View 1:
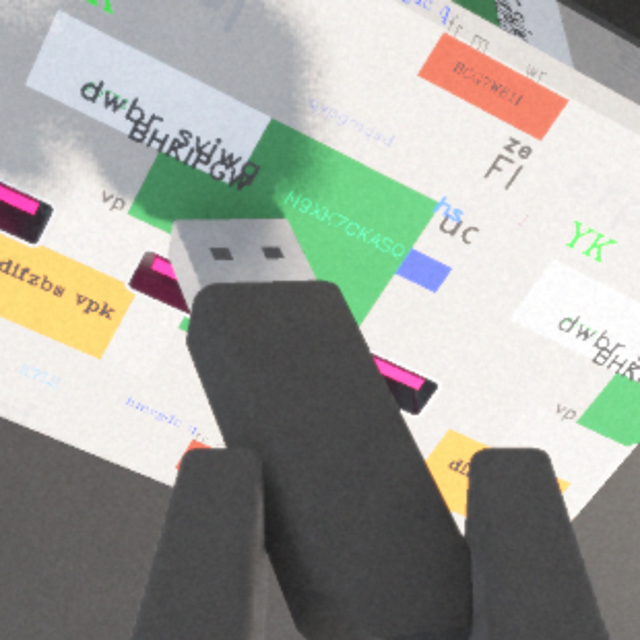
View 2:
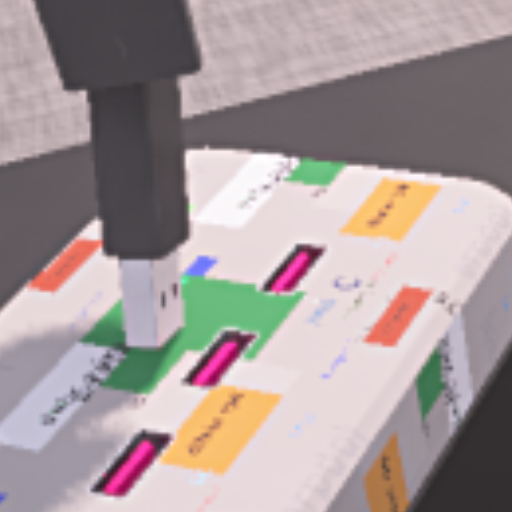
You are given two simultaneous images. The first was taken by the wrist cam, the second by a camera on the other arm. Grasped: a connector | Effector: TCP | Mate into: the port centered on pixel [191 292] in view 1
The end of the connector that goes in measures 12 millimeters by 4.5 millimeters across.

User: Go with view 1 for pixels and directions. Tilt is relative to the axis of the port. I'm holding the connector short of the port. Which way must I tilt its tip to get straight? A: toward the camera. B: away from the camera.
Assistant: B

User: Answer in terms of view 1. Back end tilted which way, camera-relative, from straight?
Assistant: Away from the camera.

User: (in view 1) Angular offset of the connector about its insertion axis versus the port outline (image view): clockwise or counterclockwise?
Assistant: counterclockwise

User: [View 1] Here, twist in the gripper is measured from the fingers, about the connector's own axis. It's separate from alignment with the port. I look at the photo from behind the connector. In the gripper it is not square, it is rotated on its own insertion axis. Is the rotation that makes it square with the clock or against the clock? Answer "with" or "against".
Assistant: against

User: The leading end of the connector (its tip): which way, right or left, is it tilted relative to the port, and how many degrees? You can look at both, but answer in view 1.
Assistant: Left, 20°

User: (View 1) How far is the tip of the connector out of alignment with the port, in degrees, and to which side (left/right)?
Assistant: 20 degrees, left

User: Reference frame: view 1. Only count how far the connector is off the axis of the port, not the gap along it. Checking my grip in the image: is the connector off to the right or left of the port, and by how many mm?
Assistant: Right, 3 mm

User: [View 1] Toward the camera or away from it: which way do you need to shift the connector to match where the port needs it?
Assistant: Away

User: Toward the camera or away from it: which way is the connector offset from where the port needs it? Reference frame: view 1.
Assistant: Toward
